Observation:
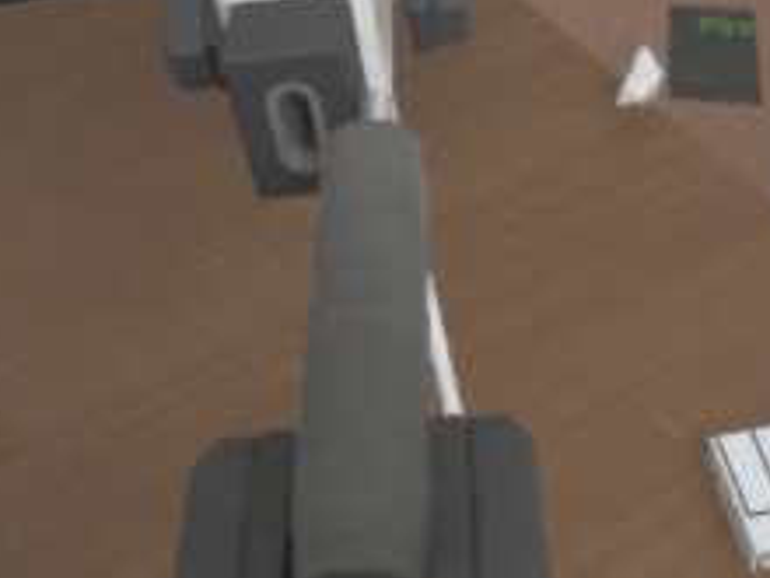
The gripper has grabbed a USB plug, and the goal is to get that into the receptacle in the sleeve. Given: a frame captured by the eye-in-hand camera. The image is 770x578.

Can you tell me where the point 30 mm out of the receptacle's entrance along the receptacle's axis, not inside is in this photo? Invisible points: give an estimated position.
(263, 452)

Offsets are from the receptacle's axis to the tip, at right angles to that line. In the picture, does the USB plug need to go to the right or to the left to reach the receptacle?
It needs to go to the left.

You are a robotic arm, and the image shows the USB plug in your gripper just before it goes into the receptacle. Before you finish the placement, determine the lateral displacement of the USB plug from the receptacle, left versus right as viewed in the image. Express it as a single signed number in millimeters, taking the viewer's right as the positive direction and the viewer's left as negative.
+6.5 mm

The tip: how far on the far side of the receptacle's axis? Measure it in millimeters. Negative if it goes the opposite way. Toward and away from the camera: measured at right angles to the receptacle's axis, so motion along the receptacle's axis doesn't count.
-1.3

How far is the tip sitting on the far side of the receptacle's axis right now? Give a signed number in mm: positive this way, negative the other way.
-1.3

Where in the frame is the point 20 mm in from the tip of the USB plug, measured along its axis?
(372, 309)

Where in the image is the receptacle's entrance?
(299, 129)

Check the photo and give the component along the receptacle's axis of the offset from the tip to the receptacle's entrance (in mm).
0.3

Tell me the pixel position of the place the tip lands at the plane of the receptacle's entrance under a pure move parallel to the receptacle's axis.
(379, 122)

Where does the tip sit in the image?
(379, 125)

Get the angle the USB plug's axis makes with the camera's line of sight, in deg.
39.0

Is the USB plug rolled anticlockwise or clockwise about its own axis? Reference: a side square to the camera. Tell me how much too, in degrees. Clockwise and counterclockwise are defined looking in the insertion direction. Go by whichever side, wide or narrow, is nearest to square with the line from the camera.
5.8° anticlockwise

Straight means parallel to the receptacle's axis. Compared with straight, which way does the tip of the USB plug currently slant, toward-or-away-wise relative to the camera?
Away from the camera

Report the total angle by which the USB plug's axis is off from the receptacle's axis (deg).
2.6

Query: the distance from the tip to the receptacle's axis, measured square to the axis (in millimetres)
6.7
